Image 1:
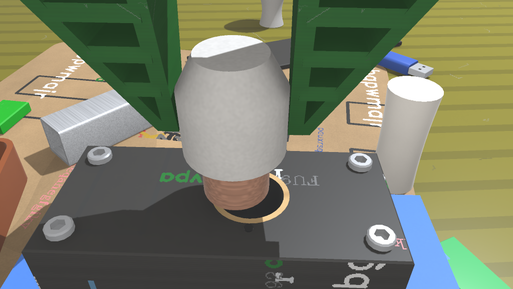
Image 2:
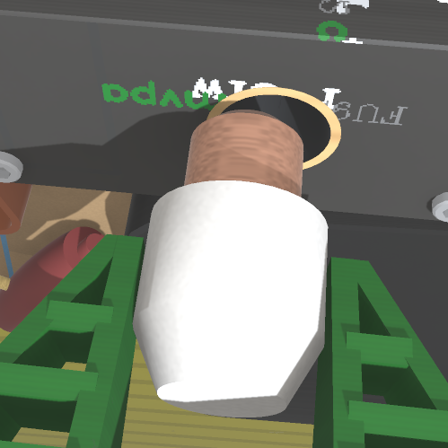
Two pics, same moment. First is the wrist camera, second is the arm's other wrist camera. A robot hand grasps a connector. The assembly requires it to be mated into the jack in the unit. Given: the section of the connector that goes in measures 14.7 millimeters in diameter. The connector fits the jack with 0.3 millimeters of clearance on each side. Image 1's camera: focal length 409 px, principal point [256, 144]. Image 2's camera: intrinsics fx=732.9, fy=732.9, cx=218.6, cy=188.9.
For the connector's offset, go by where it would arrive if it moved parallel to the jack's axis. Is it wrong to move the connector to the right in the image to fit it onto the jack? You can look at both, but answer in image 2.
No
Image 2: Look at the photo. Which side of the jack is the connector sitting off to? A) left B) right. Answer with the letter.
A
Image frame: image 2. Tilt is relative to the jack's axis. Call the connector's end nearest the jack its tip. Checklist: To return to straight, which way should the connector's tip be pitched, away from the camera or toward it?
The tip should be pitched 3° away from the camera.
